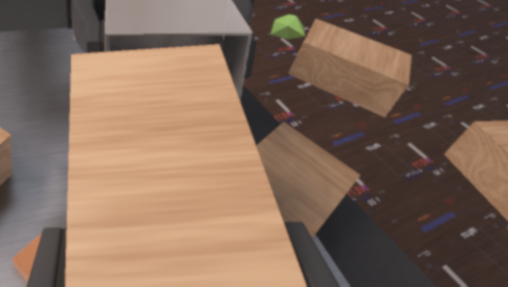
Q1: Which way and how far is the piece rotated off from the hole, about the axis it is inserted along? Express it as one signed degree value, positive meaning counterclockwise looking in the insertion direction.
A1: +2.4°

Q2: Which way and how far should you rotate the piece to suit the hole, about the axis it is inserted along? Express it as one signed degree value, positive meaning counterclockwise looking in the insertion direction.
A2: -2.4°

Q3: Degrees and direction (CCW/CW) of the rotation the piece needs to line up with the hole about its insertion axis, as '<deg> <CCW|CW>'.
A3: 2.4 CW

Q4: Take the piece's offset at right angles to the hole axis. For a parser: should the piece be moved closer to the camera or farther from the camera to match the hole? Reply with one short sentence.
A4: It should be moved farther from the camera.

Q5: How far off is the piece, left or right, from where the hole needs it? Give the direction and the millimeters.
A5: 12.4 mm left

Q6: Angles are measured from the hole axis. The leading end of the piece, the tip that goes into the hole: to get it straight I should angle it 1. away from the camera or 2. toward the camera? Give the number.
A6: 1

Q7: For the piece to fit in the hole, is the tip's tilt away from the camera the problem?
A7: No
